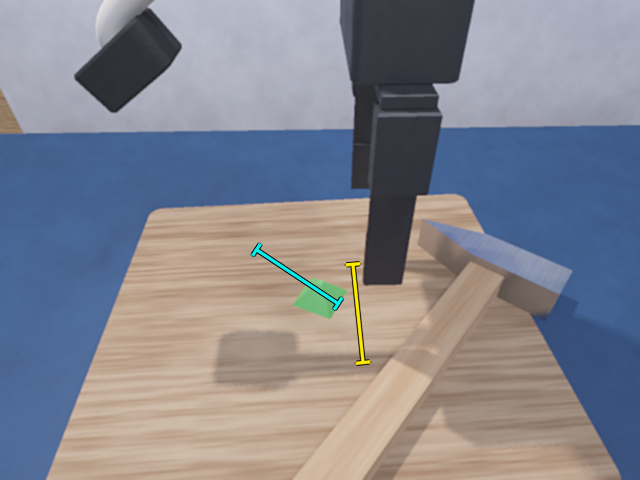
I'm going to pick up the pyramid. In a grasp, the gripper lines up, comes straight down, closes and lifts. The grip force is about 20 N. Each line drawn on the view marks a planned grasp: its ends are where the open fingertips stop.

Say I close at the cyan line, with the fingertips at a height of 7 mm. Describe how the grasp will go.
It slips out of the fingers as they lift.
